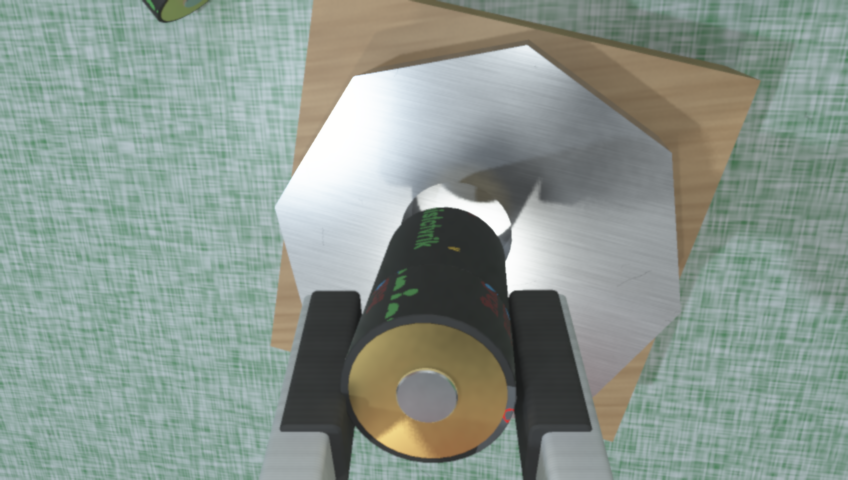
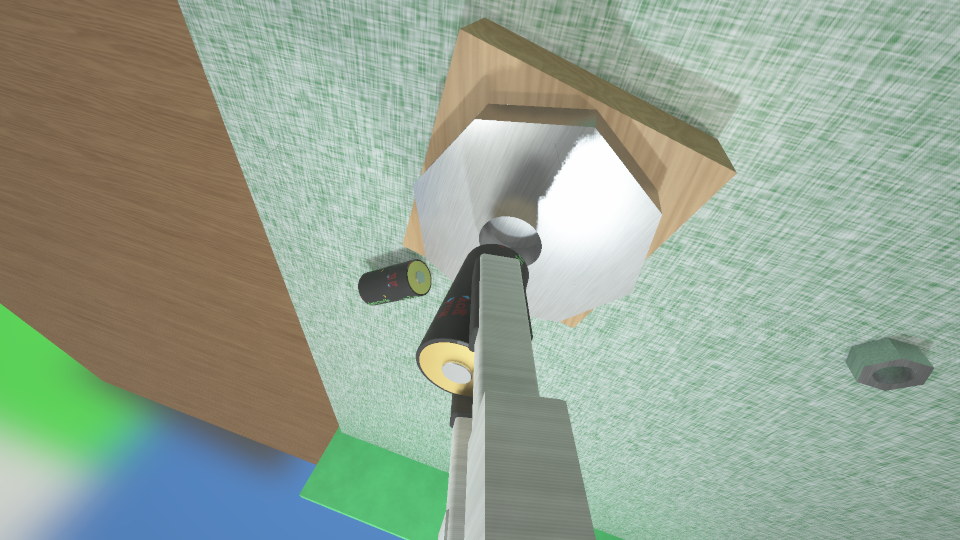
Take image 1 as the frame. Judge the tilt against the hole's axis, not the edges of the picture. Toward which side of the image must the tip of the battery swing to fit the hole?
Right
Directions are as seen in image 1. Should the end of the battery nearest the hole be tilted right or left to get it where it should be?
right
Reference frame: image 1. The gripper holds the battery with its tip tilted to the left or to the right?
The tip is tilted to the left.
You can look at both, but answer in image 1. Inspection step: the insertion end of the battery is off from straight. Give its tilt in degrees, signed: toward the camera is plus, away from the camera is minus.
-2°
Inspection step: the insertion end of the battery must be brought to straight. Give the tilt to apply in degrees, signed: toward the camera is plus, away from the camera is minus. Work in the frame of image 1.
2°
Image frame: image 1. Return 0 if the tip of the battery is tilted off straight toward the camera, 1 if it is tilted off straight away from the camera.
1
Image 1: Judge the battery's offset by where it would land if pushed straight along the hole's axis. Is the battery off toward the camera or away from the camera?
toward the camera
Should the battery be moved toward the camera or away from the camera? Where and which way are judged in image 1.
away from the camera
